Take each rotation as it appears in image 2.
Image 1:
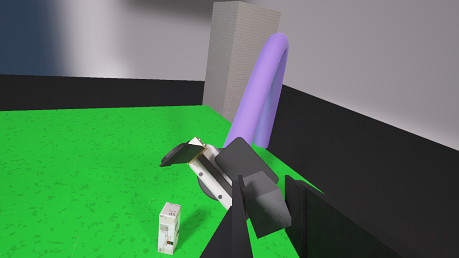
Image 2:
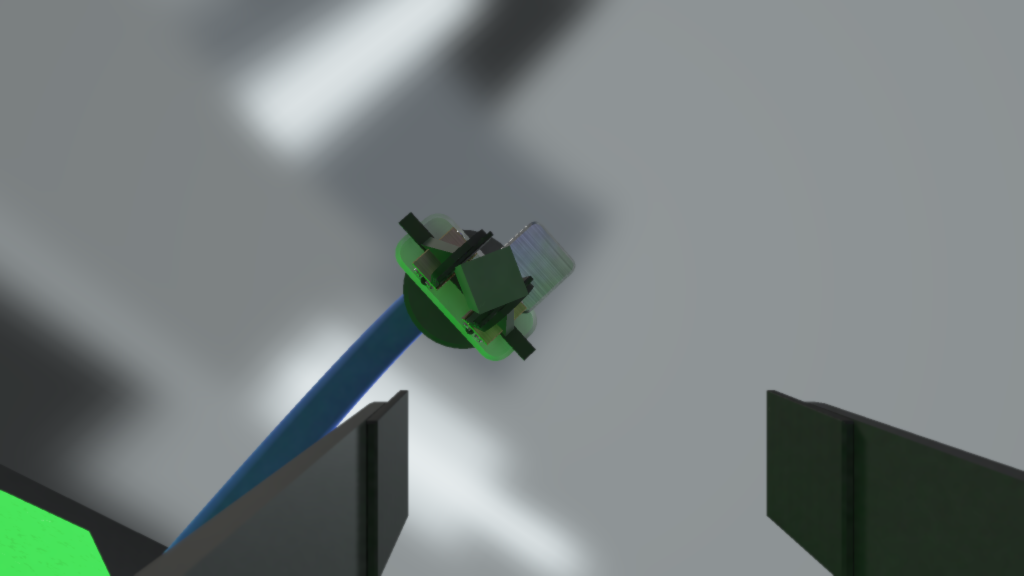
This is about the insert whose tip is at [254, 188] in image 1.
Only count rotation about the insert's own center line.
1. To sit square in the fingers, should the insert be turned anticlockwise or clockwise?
anticlockwise
